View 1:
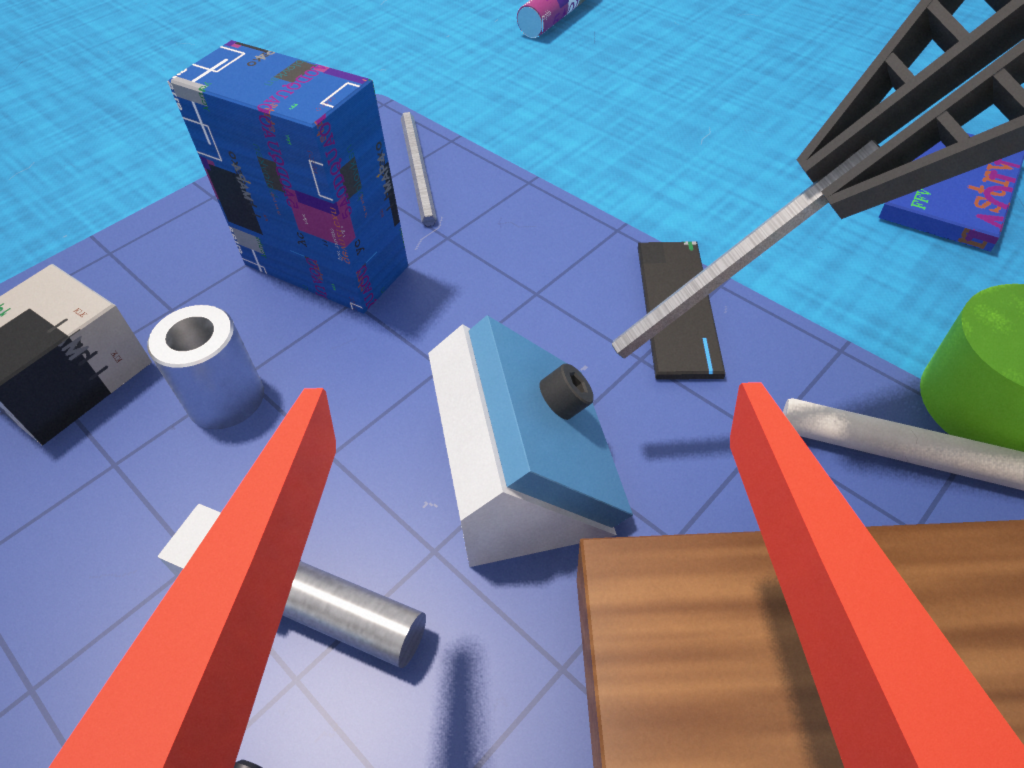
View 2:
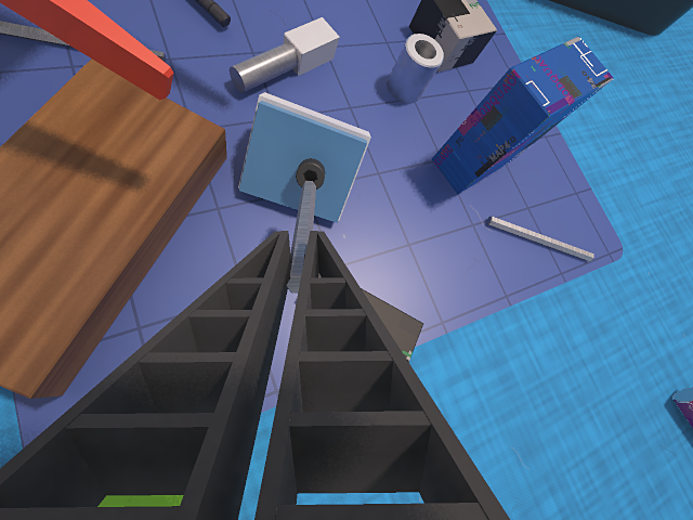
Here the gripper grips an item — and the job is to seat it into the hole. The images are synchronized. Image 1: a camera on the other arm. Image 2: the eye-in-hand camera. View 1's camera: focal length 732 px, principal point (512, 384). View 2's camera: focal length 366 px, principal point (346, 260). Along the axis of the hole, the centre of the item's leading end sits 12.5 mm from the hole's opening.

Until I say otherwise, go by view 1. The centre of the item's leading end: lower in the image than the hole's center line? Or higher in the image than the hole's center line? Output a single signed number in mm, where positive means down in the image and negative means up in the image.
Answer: -0.7

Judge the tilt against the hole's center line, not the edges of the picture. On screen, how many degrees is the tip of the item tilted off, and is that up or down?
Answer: 2°, down

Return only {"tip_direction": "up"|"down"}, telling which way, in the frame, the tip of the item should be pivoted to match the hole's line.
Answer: {"tip_direction": "up"}

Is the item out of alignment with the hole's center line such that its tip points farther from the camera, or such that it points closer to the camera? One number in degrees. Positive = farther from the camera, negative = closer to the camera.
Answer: -1

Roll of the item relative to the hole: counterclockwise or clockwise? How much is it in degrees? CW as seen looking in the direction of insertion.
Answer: 20° counterclockwise

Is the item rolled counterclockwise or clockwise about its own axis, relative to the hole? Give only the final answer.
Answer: Counterclockwise

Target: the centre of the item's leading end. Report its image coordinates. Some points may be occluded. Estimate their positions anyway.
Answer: (617, 350)

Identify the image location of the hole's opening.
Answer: (578, 382)

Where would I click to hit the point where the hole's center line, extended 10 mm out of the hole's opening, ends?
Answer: (611, 358)

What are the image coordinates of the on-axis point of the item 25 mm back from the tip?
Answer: (706, 281)

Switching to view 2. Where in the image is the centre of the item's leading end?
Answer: (309, 186)

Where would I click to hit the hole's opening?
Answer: (310, 177)

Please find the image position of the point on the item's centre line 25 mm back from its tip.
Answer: (306, 212)

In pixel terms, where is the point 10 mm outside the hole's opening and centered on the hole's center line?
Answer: (308, 185)

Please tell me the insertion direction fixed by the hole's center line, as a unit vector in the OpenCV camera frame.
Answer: [-0.01, -0.49, 0.87]

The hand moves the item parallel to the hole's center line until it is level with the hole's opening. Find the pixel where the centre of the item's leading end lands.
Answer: (311, 176)

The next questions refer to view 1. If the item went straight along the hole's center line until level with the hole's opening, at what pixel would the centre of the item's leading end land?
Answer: (576, 380)

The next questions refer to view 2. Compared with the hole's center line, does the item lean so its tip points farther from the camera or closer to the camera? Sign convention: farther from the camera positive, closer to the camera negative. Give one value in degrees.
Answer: 0

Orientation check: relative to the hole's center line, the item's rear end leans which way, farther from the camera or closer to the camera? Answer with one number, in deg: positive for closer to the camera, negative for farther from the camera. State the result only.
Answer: 0

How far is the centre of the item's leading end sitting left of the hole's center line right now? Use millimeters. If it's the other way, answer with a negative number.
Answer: -0.6
